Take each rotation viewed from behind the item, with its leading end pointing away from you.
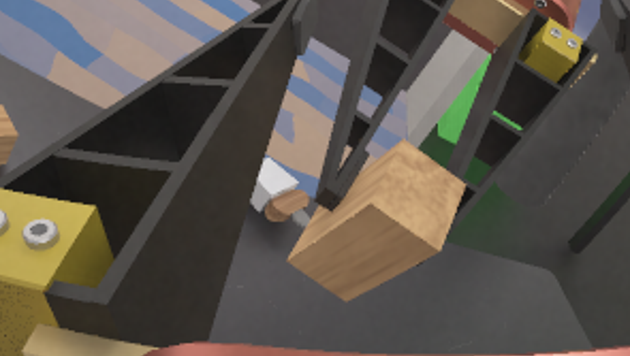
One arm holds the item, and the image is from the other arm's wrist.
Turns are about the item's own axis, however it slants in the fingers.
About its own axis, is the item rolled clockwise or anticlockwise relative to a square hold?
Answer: anticlockwise
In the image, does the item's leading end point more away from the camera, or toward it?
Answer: toward
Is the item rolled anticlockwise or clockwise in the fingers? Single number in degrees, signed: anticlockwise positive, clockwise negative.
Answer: 7
